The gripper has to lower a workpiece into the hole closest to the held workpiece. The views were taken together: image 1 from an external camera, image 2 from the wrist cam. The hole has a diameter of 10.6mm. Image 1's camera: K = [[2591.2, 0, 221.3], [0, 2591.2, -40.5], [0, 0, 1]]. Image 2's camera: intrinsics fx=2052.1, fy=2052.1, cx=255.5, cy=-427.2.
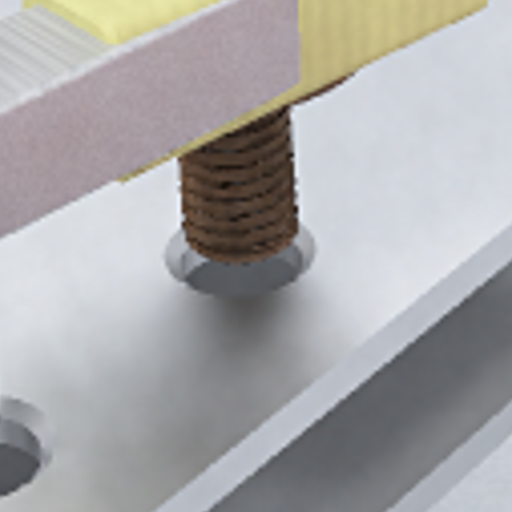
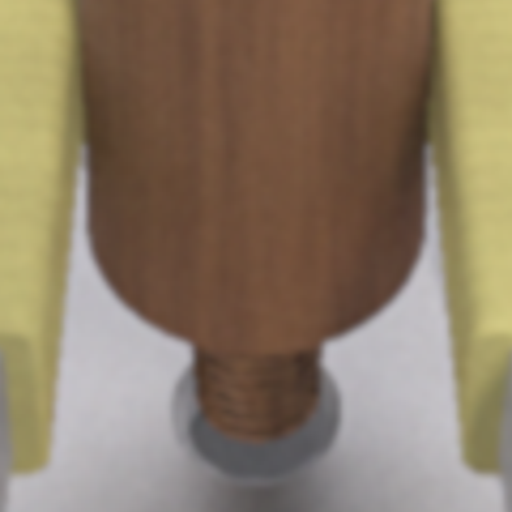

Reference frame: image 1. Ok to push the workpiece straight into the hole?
Yes. It's lined up and straight, so push it straight in.
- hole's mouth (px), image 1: (240, 251)
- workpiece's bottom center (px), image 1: (241, 232)
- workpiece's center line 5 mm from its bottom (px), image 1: (237, 183)
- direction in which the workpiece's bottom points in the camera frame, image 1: [0.06, 0.88, 0.48]
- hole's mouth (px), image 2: (256, 407)
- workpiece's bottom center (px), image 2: (257, 389)
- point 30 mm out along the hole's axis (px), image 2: (256, 122)
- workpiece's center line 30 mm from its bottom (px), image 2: (256, 99)
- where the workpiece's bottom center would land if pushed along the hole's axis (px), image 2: (257, 405)
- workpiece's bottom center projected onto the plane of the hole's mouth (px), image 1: (242, 251)
